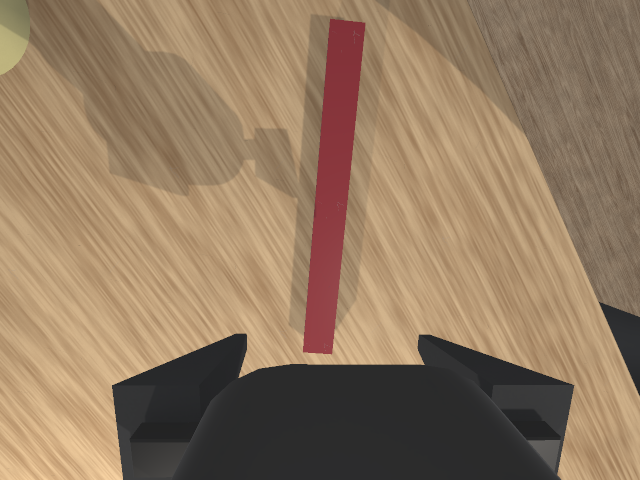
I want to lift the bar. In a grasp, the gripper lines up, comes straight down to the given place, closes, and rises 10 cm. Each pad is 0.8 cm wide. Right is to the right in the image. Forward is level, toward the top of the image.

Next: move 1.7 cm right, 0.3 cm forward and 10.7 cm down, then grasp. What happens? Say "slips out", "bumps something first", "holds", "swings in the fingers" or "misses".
holds

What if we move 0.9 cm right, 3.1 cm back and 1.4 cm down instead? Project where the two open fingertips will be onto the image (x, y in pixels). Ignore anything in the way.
(272, 380) and (420, 380)

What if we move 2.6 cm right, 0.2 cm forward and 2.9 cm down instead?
(306, 309) and (444, 310)
